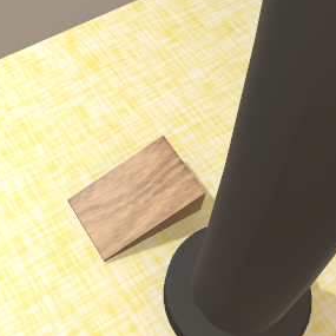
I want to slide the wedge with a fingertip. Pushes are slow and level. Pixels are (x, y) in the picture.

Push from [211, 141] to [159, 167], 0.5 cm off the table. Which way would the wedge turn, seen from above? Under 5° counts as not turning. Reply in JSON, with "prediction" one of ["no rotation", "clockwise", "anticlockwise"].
{"prediction": "anticlockwise"}
